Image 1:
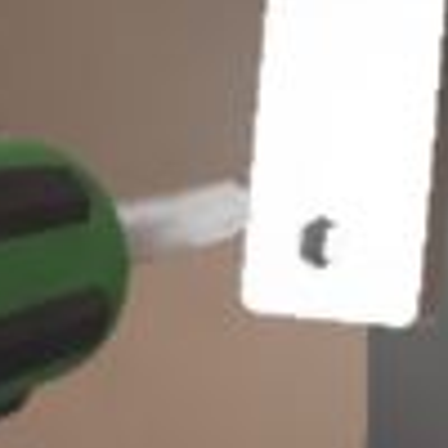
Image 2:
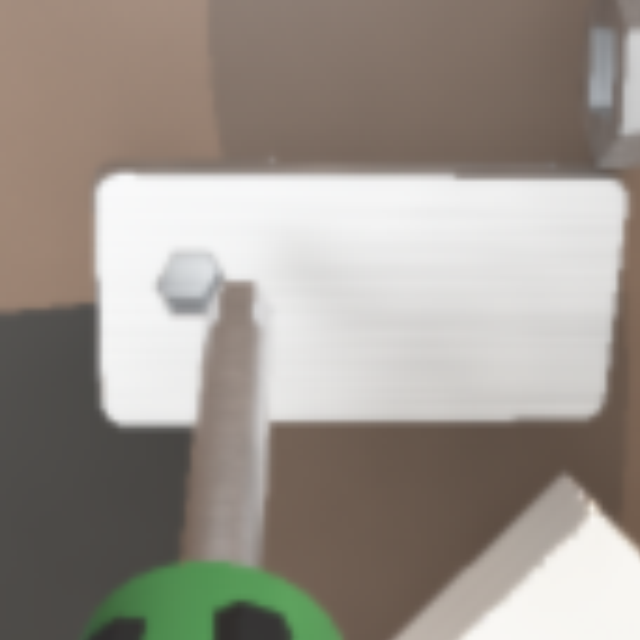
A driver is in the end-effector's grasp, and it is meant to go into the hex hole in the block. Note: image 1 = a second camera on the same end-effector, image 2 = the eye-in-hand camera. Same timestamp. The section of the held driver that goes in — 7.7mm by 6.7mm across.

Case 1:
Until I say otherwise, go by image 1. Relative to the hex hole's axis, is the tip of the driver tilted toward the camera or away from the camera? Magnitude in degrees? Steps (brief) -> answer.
Tip at (231, 207)
50 mm back along its center line: (94, 242)
If it were straight, that would be at (8, 170)
The difference has a component of 86.1 px toward the camera
At about 7.41 px/mm, that's 86.1 / 7.41 = 11.6 mm
Its back end leans asin(11.6 / 50) = 13° that way, so its tip points away from the camera
Final answer: away, 13°

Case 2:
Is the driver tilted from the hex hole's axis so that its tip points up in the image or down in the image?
up

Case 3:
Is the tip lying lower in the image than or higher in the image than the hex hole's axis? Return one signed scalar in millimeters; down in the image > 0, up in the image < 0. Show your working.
Tip at (231, 207), hex hole at (320, 242)
Gap along the axis ≈ 23.4 mm
Pushed straight in, it lands at (305, 220)
Its miss has a component of 20.2 px up in the image
Scale that way ≈ 6.38 px/mm
Offset = 20.2 / 6.38 = 3.2 mm
Final answer: -3.2

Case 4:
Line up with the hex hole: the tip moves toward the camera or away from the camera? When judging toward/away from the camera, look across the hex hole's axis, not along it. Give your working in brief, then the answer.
Image 1: tip at (231, 207), hex hole at (320, 242)
Image 2: tip at (240, 307), hex hole at (192, 286)
Let g be the gap along the axis, d the offset away from image 1's camera, and s the offset downward in image 1
s ≈ -3.2 mm
In image 1 it looks 13.2 mm out along the axis: 0.45 g + 0.89 d + 0.01 s = 13.2
In image 2 it looks 4.2 mm out along the axis: 0.23 g - 0.87 d - 0.43 s = 4.2
Solving: g = 23.5 mm, d = 3.0 mm
Final answer: toward
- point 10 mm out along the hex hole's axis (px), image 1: (290, 238)
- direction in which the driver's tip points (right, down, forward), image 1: [0.19, -0.11, 0.98]
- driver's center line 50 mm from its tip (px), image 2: (222, 549)
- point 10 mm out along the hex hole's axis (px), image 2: (199, 305)
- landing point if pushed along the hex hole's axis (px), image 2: (218, 262)

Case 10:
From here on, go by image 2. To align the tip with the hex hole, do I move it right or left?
left

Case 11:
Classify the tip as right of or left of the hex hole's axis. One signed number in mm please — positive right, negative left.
+3.5
